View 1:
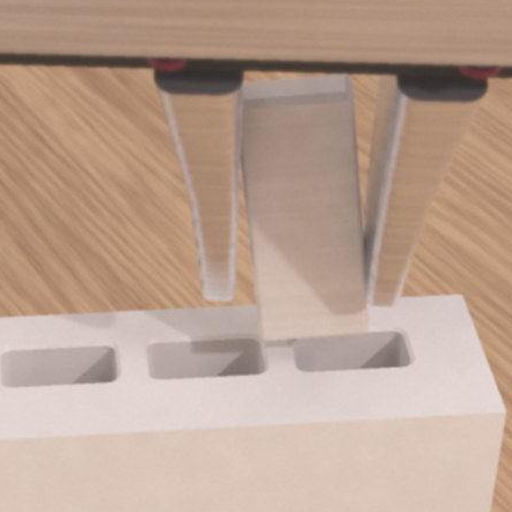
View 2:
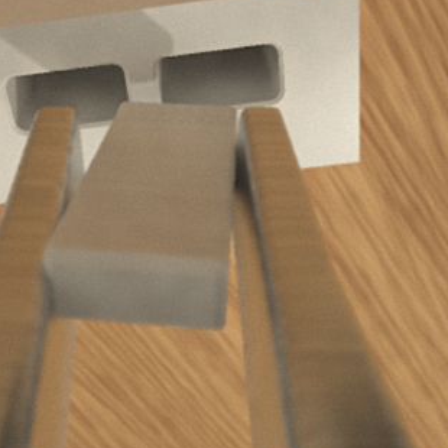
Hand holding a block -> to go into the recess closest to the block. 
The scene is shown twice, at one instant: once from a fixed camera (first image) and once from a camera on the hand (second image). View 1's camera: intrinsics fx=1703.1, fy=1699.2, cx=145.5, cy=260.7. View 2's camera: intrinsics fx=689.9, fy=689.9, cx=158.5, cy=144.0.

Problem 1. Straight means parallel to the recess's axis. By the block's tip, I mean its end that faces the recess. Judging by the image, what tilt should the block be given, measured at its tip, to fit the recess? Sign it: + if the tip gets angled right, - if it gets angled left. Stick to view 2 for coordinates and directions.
-7°
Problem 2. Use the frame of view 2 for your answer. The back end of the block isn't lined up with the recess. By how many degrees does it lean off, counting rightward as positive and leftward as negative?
-7°
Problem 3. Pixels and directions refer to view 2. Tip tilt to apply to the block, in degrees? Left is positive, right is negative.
+7°
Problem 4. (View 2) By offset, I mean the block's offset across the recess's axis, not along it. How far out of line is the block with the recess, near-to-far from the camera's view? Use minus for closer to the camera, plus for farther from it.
+3 mm
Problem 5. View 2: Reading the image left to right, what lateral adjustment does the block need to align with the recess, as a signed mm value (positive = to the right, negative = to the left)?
+6 mm
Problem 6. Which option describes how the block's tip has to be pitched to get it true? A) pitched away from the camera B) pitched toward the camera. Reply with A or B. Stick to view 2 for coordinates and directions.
B
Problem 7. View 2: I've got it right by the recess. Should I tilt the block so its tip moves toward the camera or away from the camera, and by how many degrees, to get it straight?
Tip toward the camera, 6°
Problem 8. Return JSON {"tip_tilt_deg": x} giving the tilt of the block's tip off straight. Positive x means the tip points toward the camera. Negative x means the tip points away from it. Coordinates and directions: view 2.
{"tip_tilt_deg": -6}
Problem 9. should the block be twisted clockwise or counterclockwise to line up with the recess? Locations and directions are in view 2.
counterclockwise
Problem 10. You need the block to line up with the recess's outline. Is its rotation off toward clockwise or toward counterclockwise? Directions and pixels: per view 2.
It's off toward clockwise.
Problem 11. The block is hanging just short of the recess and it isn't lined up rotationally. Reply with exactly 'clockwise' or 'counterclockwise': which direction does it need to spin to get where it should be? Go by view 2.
counterclockwise
